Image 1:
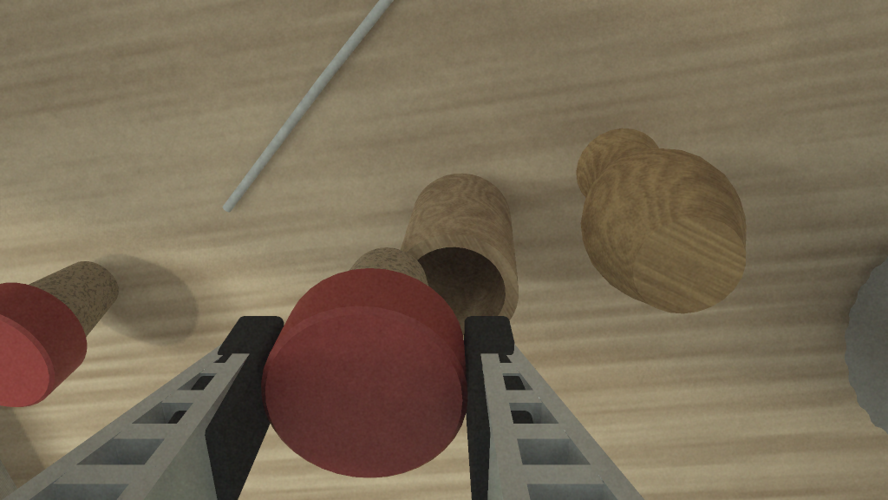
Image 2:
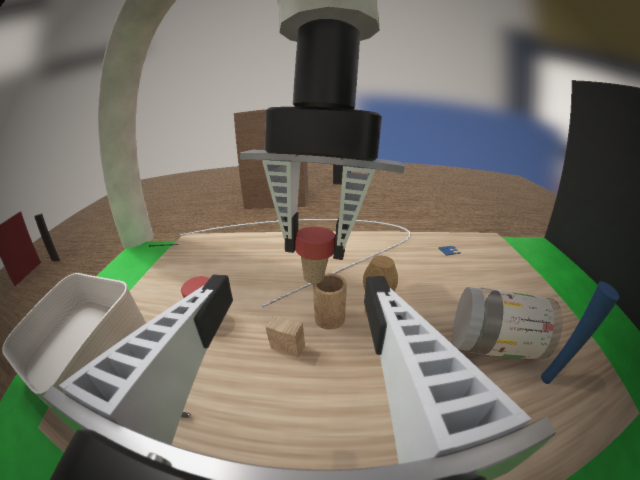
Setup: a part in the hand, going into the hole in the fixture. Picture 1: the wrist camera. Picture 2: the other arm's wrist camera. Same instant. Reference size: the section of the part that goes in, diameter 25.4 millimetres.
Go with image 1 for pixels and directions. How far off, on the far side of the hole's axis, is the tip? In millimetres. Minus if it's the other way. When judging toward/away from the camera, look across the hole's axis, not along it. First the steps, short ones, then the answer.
Image 1: tip at (387, 283), hole at (454, 293)
Image 2: tip at (313, 277), hole at (329, 283)
Let g be the gap along the axis, d the offset away from image 1's camera, and s the offset to the right in image 1
s ≈ -16.7 mm
In image 1 it looks -0.7 mm out along the axis: 0.5 g + 0.86 d + 0.1 s = -0.7
In image 2 it looks 5.6 mm out along the axis: 0.79 g - 0.58 d - 0.22 s = 5.6
Solving: g = 2.3 mm, d = -0.2 mm
So: -0.2
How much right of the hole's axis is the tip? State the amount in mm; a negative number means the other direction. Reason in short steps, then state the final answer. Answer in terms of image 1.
Tip at (387, 283), hole at (454, 293)
Gap along the axis ≈ 2.3 mm
Pushed straight in, it lands at (389, 279)
Its miss has a component of 66.2 px left
Scale that way ≈ 3.97 px/mm
Offset = 66.2 / 3.97 = 16.7 mm
So: -16.7
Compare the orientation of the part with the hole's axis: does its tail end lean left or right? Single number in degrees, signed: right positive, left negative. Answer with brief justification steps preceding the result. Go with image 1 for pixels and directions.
Tip at (387, 283)
30 mm back along its center line: (374, 349)
If it were straight, that would be at (364, 356)
The difference has a component of 8.8 px right
At about 5.04 px/mm, that's 8.8 / 5.04 = 1.7 mm
Its tail end leans asin(1.7 / 30) = 3° that way, so its tip points left
So: 3
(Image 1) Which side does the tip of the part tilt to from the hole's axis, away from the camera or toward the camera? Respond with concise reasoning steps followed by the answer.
If it were straight, the part would be seen about 31° from end-on
It's seen about 26° from end-on
Its tail end leans 31 - 26 = 5° toward the camera, so its tip points away from the camera
So: away
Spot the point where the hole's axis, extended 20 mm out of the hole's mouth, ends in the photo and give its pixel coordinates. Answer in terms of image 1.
(449, 338)
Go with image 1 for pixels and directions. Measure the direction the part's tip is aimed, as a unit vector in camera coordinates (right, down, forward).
[0.00, -0.37, 0.93]
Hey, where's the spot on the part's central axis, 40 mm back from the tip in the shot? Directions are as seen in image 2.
(315, 240)
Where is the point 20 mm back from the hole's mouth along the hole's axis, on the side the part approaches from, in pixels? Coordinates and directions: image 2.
(329, 266)
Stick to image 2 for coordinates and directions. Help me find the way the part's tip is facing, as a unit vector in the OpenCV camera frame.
[-0.07, 0.89, 0.45]
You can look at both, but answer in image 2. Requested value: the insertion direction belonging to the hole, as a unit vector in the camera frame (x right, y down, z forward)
[0.02, 0.87, 0.49]
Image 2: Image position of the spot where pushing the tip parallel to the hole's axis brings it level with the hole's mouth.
(313, 279)
